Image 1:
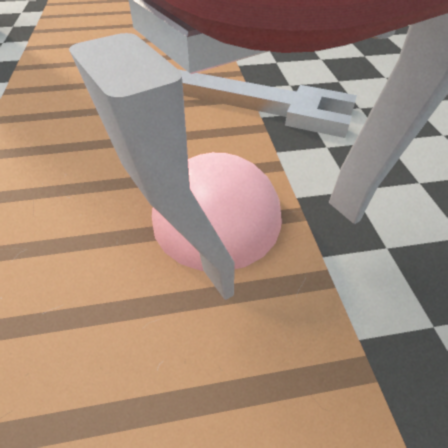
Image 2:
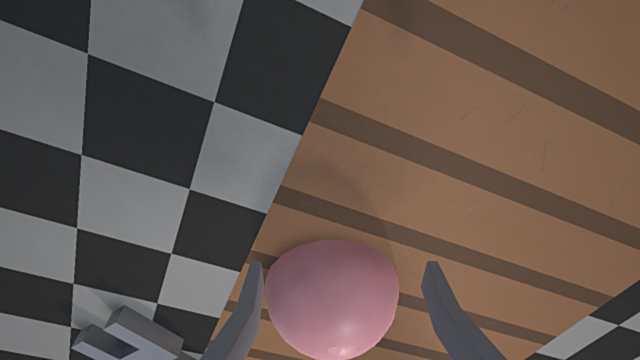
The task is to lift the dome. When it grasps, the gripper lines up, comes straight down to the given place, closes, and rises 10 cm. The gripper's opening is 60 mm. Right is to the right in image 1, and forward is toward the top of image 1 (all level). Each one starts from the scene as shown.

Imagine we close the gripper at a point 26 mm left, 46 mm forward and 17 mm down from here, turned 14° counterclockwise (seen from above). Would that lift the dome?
No

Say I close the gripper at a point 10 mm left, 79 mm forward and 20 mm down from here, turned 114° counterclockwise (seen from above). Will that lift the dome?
No.

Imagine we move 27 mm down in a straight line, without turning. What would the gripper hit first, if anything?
Nothing
